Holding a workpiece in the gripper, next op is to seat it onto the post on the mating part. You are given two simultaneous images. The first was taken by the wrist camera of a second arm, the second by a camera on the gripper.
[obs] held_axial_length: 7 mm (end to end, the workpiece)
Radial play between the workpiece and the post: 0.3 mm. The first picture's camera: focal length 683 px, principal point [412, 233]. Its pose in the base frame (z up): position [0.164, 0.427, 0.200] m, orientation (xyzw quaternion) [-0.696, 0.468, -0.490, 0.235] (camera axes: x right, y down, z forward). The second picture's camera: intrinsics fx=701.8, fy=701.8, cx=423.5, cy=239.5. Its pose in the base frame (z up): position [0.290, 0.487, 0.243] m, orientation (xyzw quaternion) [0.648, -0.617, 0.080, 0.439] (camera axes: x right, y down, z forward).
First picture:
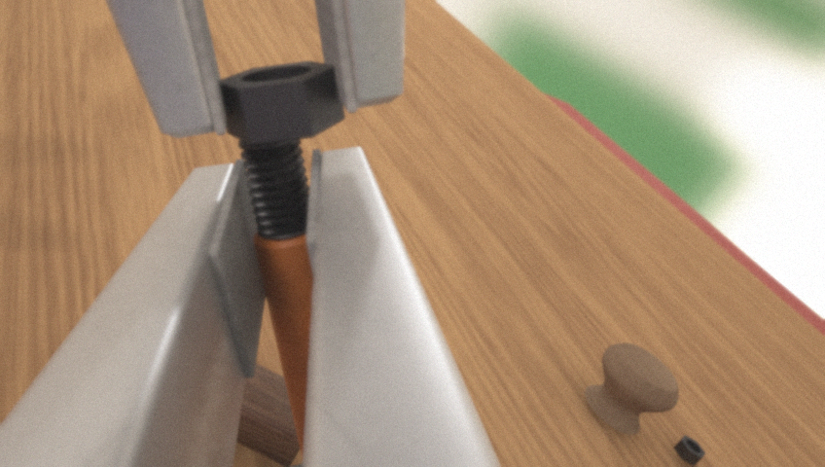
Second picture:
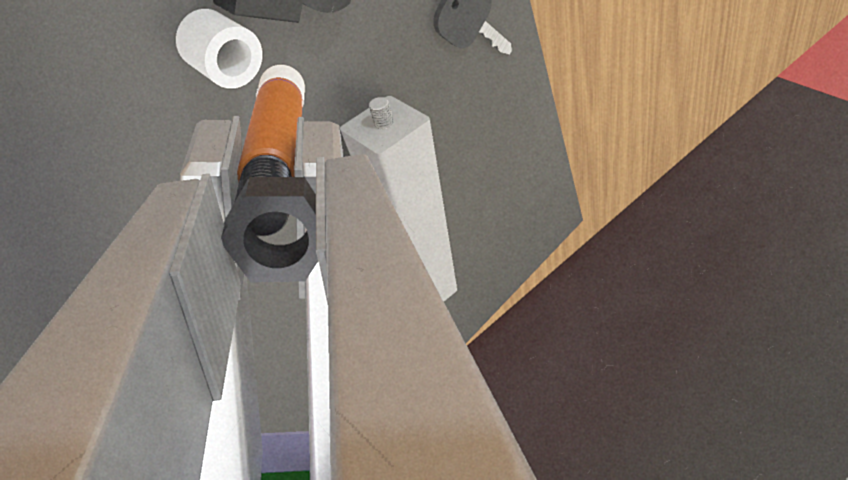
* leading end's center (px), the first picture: [286, 128]
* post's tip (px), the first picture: [268, 135]
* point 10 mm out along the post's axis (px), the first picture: [252, 55]
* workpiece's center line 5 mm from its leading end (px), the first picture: [279, 88]
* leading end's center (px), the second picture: [279, 218]
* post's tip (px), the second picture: [261, 213]
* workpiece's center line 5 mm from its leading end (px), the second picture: [277, 234]
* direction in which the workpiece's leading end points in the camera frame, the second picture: [-0.13, -0.47, 0.87]
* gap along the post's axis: 0.8 mm
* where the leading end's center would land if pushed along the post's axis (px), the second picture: [279, 215]
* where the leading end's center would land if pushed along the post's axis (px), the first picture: [287, 134]

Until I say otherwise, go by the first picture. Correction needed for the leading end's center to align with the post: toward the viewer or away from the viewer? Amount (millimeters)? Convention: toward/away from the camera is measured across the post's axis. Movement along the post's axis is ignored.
away, 0.7 mm

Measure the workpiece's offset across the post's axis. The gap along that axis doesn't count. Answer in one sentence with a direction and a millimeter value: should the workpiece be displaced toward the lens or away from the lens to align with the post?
It should be displaced 0.7 mm away from the lens.

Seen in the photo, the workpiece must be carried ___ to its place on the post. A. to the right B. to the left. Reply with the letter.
B

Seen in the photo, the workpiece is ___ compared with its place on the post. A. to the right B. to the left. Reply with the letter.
A

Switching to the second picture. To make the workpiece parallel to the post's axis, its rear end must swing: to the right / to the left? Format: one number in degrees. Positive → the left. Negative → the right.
0
